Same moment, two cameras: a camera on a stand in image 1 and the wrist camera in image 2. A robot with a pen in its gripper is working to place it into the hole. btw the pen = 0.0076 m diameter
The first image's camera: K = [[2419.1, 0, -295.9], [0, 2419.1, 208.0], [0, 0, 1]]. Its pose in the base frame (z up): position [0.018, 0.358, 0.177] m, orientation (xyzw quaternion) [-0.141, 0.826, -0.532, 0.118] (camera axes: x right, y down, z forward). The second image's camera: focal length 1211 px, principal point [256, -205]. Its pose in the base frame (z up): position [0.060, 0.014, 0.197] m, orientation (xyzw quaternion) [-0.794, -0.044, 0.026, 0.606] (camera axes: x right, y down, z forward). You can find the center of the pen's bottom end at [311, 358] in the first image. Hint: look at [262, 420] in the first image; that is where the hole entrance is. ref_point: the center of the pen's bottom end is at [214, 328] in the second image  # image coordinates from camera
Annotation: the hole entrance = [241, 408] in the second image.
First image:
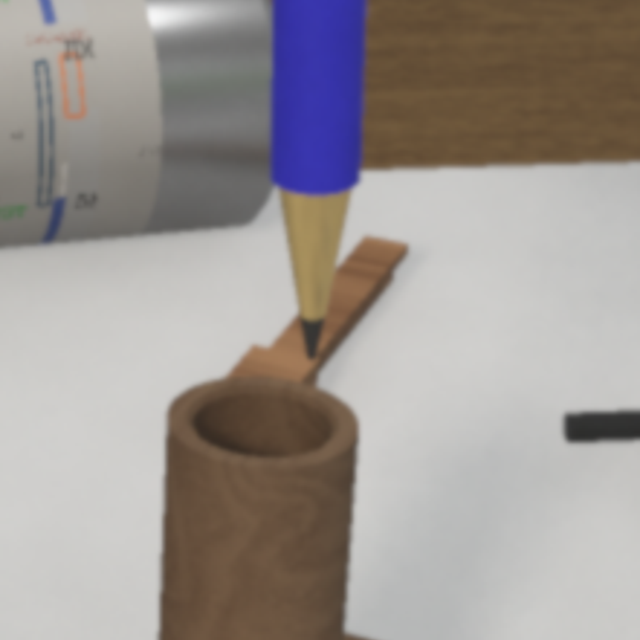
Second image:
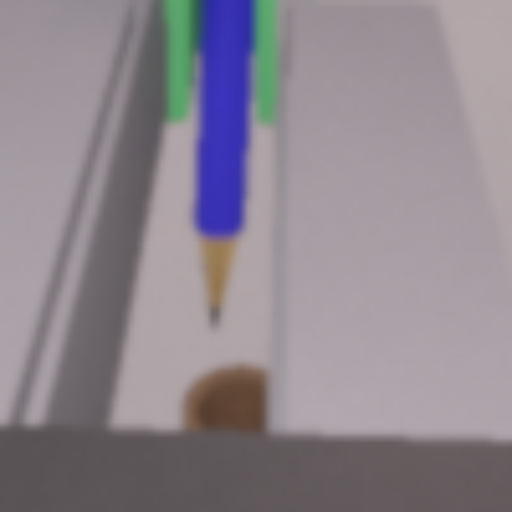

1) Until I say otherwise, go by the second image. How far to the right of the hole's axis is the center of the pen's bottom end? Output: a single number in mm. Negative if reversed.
-4.0

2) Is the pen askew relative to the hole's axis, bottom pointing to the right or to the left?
Left

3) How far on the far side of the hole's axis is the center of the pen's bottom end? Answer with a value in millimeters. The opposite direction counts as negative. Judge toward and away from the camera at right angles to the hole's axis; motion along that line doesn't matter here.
5.1

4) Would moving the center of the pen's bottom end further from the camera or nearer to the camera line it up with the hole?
Nearer
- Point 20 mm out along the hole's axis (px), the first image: [273, 223]
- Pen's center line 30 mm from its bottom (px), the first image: [318, 41]
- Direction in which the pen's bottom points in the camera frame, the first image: [0.08, 0.91, 0.40]
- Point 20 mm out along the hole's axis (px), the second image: [242, 289]
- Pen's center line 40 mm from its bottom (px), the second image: [225, 79]
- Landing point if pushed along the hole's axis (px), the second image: [214, 382]
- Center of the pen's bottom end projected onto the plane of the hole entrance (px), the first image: [305, 450]

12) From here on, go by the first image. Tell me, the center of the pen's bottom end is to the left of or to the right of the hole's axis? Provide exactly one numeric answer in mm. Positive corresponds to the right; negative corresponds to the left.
4.0

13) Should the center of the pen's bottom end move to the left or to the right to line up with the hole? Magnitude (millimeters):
Left, 4.0 mm
